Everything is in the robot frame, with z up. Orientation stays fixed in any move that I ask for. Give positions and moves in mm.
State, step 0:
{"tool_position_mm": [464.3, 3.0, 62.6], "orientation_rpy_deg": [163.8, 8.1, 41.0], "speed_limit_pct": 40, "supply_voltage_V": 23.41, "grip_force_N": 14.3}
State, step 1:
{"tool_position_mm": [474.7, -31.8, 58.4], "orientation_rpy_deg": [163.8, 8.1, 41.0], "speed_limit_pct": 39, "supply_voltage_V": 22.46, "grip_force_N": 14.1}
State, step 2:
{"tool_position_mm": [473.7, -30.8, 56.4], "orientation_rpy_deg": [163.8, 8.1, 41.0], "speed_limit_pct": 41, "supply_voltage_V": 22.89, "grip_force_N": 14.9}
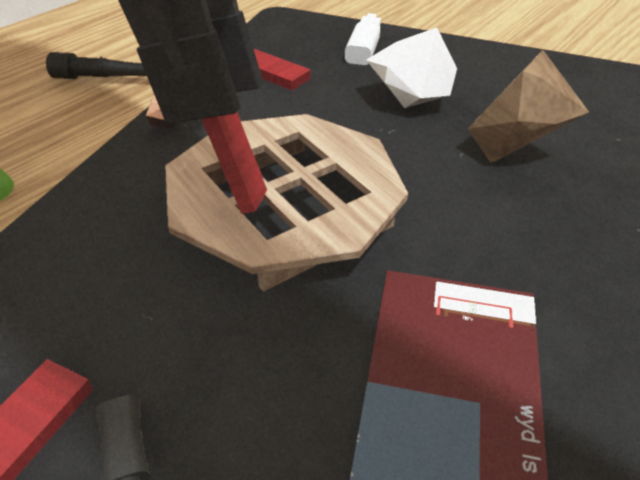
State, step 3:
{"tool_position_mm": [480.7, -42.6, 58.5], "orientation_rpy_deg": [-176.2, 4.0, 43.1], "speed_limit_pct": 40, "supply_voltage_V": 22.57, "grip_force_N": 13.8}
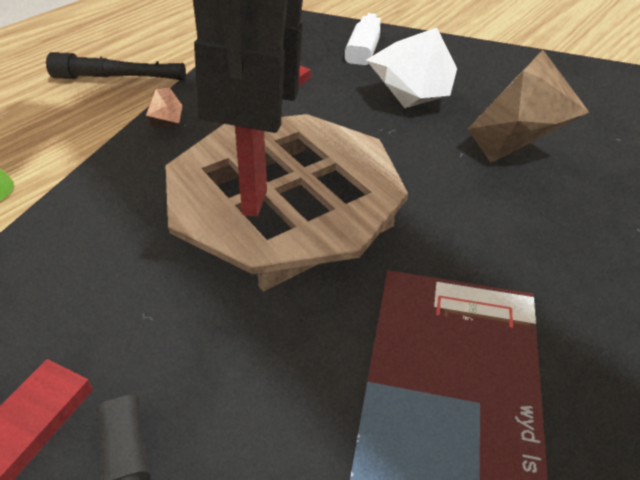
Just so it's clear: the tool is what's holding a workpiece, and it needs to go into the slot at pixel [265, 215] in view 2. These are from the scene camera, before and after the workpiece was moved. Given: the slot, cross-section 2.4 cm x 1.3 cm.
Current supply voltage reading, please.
22.57 V
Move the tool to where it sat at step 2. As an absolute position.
[473.7, -30.8, 56.4]
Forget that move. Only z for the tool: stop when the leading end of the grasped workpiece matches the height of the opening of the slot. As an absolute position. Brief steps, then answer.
Now at [480.7, -42.6, 58.5]
Move by [0.0, 0.0, -2.0]
x: 480.7 + 0.0 = 480.7
y: -42.6 + 0.0 = -42.6
z: 58.5 - 2.0 = 56.5
=> [480.7, -42.6, 56.5]
